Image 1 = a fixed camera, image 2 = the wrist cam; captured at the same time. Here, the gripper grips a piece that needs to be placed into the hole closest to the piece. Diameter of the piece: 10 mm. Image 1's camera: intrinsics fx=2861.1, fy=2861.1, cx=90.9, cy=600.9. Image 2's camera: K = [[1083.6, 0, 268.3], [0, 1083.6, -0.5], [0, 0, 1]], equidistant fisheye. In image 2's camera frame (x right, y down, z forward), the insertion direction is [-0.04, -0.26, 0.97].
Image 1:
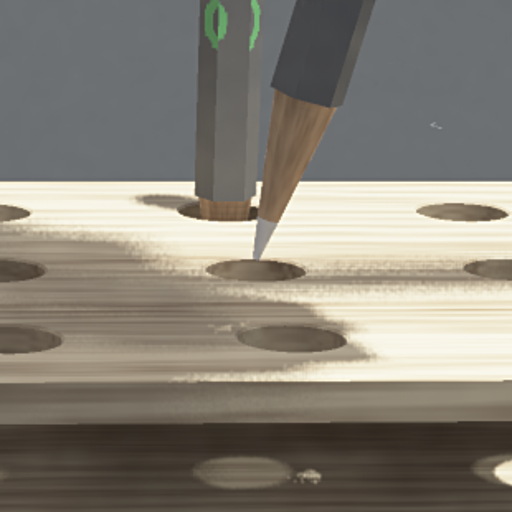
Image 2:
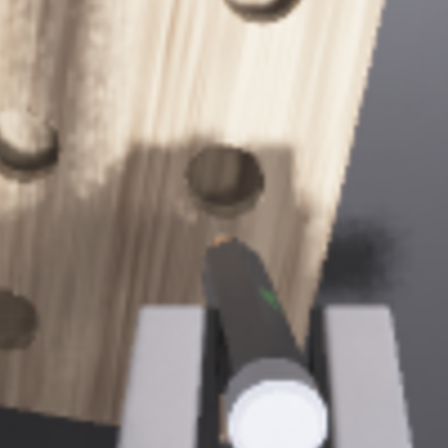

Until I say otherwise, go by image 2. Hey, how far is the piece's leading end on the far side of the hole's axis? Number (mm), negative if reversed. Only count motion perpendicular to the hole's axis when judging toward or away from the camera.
+5.4

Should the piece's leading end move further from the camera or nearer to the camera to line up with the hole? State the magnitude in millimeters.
nearer, 5.4 mm

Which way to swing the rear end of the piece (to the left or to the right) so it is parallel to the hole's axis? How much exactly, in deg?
left, 3.9°

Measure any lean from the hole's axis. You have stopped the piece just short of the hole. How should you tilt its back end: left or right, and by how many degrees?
Left, 3.9°

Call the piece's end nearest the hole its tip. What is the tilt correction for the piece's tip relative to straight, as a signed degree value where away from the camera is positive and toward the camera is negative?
-14.4°

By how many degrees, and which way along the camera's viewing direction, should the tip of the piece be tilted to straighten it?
14.4° toward the camera

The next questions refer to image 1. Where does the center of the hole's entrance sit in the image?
[292, 337]

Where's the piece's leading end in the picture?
[255, 258]

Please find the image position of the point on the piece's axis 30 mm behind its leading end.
[323, 40]

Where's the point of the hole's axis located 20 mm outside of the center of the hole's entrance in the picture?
[298, 190]

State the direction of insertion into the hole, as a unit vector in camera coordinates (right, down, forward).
[-0.02, 0.94, 0.35]

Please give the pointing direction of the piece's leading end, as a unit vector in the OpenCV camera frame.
[-0.27, 0.90, 0.34]

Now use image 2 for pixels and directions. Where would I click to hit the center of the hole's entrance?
[224, 182]

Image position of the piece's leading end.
[221, 235]

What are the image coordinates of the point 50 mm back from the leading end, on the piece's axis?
[246, 319]

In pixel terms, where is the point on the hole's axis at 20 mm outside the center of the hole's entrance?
[224, 231]

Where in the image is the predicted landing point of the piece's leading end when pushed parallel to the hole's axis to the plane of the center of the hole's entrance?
[221, 208]

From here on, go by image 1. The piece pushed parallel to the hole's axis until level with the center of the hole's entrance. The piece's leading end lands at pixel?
[252, 338]
